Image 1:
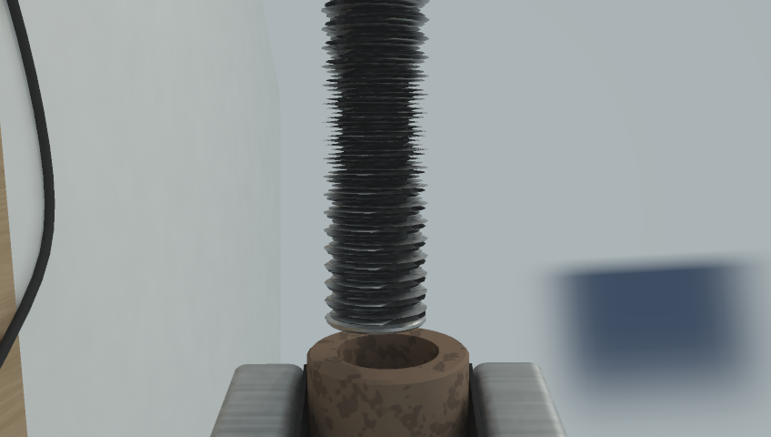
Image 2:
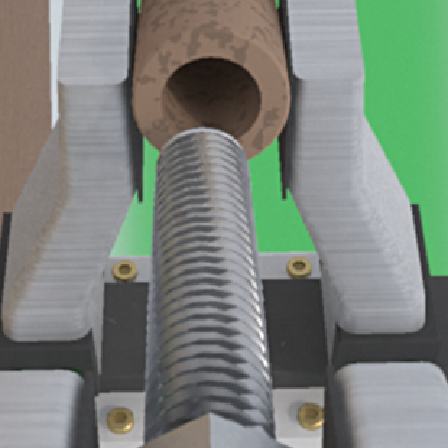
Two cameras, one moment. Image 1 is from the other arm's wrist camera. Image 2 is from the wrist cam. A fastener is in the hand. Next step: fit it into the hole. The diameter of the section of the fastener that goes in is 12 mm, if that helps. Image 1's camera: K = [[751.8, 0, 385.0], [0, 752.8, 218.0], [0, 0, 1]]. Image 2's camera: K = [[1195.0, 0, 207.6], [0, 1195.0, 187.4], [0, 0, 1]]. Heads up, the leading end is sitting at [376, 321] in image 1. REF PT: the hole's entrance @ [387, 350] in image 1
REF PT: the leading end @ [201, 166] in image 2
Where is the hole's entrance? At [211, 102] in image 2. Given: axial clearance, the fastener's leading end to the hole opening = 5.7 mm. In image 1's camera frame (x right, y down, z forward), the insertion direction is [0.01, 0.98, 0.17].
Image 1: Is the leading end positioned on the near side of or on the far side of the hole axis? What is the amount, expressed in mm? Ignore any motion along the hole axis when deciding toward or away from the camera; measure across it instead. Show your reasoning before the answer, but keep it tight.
Image 1: leading end at [376, 321], hole at [387, 350]
Image 2: leading end at [201, 166], hole at [211, 102]
Let g be the gap along the axis, d the offset away from image 1's camera, and s the offset to the right in image 1
s ≈ -1.4 mm
In image 1 it looks 3.2 mm out along the axis: 0.94 g + 0.34 d = 3.2
In image 2 it looks 8.1 mm out along the axis: 0.47 g - 0.89 d + 0.01 s = 8.1
Solving: g = 5.6 mm, d = -6.1 mm
So: near side, 6.1 mm
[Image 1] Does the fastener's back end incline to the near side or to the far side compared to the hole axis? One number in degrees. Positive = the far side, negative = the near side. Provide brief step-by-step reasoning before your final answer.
If it were straight, the fastener would be seen about 72° from end-on
It's seen about 75° from end-on
Its back end leans 75 - 72 = 3° to the far side, so its leading end points to the near side
So: 3
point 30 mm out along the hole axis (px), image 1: [386, 106]
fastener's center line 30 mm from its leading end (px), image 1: [375, 56]
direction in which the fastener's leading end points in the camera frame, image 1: [0.00, 0.99, 0.12]
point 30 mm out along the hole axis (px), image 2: [215, 234]
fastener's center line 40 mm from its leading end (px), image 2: [207, 360]
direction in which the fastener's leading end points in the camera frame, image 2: [-0.02, -0.48, 0.88]
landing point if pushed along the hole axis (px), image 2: [201, 144]
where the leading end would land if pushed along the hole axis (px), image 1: [376, 368]
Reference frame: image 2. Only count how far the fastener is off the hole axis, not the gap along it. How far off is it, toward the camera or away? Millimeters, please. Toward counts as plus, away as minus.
-6.1 mm
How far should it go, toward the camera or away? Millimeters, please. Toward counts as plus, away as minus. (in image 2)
+6.1 mm
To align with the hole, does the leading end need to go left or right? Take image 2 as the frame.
right
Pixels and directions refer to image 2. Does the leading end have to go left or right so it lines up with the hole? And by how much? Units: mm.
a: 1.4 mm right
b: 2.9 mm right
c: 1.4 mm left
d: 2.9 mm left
a
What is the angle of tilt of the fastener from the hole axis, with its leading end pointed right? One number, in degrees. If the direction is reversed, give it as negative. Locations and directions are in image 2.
0
